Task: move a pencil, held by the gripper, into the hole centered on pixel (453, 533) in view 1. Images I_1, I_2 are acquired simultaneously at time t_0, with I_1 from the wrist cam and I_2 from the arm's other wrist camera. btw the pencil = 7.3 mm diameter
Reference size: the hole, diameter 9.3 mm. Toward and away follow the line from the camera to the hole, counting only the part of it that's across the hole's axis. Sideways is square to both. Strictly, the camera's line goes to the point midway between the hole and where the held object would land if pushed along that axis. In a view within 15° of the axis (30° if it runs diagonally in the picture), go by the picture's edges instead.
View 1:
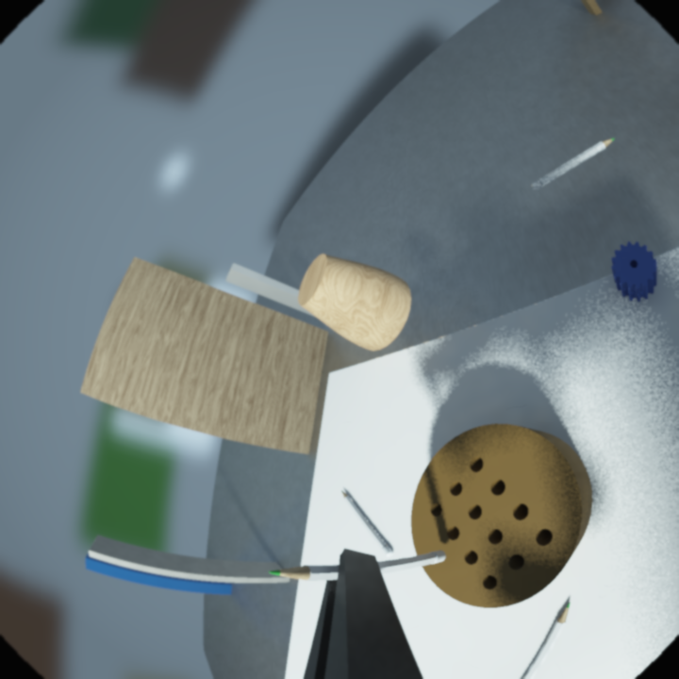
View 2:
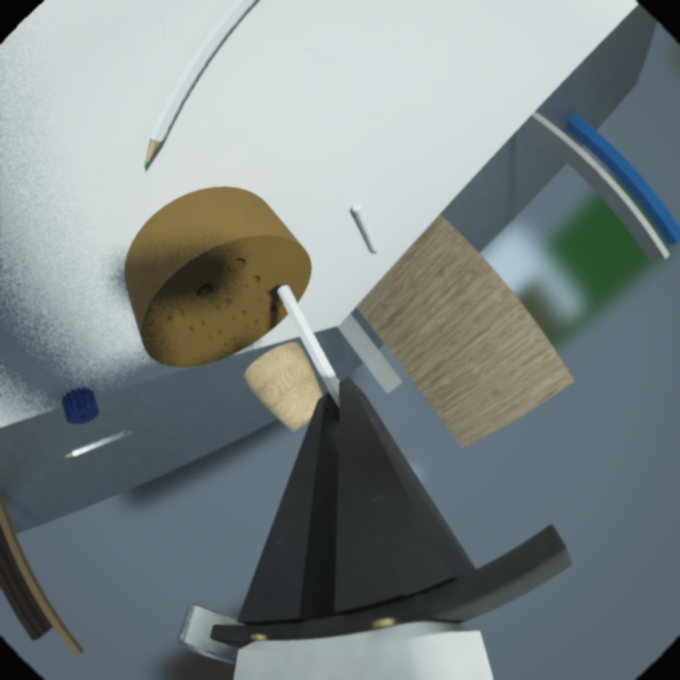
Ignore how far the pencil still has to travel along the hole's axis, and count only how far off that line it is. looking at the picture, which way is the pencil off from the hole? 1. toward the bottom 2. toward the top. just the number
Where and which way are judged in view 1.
1

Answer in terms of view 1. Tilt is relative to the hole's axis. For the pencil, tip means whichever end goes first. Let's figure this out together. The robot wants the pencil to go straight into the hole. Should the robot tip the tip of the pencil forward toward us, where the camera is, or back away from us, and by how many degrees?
Forward toward us, 6 degrees.

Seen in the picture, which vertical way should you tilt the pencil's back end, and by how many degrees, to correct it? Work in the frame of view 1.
Down, 4°

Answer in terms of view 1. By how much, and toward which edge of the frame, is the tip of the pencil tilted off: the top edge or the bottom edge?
4° toward the bottom edge
